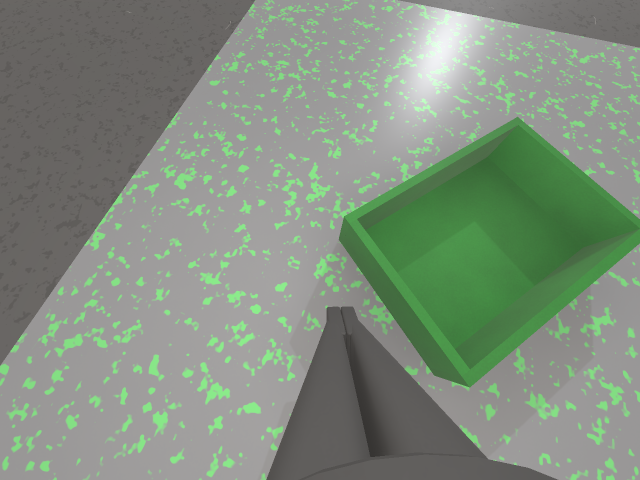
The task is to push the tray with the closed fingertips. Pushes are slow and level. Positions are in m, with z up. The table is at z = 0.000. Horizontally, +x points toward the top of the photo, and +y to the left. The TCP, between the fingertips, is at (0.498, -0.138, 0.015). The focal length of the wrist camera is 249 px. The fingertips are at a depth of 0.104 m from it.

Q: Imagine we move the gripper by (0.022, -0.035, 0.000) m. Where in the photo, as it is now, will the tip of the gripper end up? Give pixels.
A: (416, 279)

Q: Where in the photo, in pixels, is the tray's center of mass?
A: (474, 239)

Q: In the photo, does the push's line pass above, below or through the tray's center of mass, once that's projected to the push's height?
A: Through it

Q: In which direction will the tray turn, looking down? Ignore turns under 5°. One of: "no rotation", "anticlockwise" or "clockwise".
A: no rotation

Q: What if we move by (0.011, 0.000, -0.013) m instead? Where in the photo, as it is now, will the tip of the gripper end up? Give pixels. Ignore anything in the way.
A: (336, 307)

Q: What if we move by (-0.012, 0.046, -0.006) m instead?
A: (228, 361)

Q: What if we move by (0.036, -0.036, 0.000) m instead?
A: (414, 249)
